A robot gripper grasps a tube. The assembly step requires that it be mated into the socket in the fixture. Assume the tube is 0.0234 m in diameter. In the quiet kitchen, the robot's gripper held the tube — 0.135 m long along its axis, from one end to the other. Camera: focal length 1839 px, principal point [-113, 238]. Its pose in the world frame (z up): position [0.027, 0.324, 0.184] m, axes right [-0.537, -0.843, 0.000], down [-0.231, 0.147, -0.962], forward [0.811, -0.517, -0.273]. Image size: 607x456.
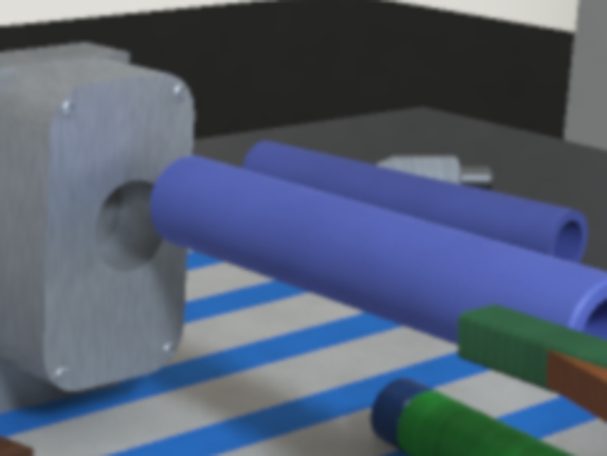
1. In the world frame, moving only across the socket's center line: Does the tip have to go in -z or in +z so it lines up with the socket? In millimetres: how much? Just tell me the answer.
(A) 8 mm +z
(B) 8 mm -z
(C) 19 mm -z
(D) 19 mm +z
B
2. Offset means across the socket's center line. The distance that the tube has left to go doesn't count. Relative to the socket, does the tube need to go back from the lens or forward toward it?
Forward toward the lens, 6 mm.
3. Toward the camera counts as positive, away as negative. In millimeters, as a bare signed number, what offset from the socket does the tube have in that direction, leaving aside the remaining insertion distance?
-6
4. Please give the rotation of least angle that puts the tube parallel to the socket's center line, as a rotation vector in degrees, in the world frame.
[0, -2, 5]
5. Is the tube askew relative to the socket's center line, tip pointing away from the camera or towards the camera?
away
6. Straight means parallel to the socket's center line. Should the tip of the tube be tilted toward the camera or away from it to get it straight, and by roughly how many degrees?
Toward the camera, 5°
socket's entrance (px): [131, 226]
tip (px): [187, 200]
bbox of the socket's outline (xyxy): [94, 179, 167, 271]
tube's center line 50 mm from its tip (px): [317, 242]
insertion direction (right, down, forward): [-0.54, -0.23, 0.81]
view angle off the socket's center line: 43°
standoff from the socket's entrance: 10 mm
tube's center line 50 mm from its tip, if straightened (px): [329, 246]
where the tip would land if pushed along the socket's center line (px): [161, 192]
